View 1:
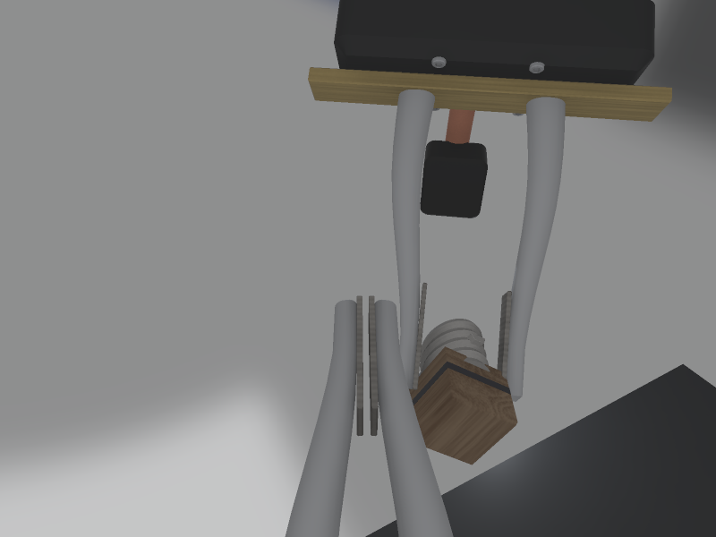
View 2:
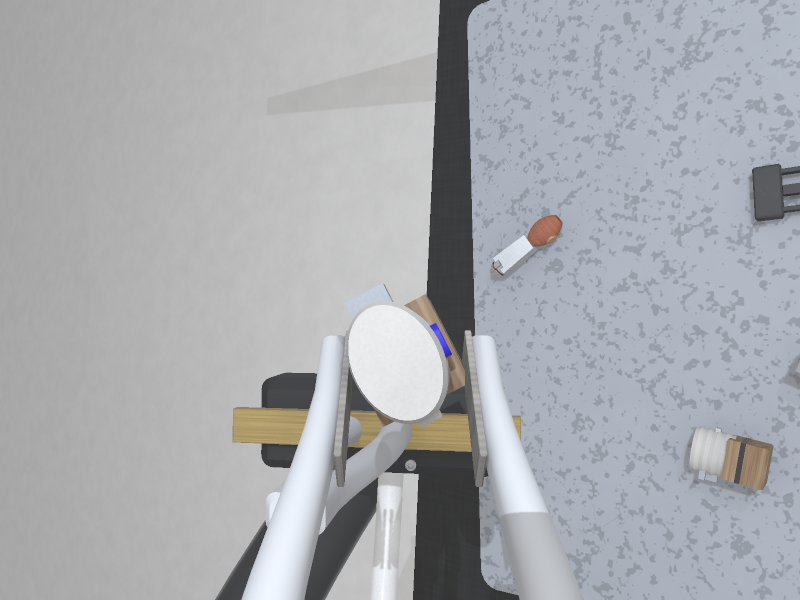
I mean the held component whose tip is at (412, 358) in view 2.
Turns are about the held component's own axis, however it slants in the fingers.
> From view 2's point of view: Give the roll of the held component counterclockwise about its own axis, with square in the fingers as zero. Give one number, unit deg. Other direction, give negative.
27.2
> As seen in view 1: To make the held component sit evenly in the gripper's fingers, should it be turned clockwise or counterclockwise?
Counterclockwise
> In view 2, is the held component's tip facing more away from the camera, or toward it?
Away
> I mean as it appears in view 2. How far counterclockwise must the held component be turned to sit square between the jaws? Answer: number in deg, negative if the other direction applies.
-27.2
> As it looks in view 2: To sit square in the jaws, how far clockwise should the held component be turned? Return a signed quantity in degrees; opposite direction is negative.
27.2
